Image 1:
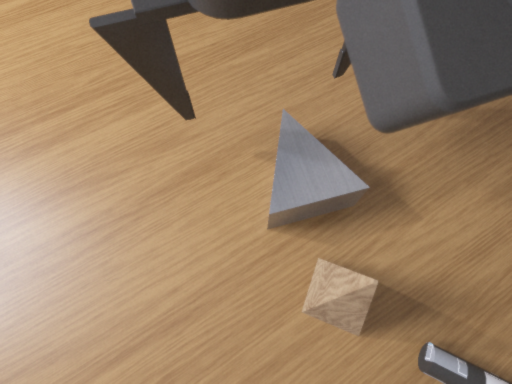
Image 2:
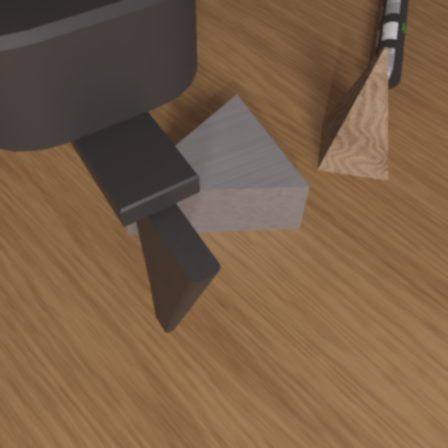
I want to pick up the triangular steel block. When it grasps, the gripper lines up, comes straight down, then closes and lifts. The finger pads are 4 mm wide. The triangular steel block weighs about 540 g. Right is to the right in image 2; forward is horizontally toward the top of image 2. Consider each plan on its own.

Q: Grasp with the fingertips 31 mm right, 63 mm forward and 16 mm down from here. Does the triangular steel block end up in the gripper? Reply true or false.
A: false

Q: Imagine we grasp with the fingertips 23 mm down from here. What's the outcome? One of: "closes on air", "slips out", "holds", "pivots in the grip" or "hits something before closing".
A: closes on air

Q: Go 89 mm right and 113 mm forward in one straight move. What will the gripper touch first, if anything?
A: The wooden pyramid

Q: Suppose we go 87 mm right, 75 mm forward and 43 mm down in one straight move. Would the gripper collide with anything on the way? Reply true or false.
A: true
